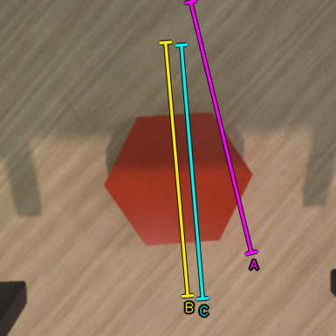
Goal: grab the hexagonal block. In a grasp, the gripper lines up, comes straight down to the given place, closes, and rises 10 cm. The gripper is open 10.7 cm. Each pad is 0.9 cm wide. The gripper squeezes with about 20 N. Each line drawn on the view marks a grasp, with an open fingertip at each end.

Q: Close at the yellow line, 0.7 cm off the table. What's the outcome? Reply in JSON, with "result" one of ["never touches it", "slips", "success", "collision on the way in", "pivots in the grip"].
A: {"result": "success"}
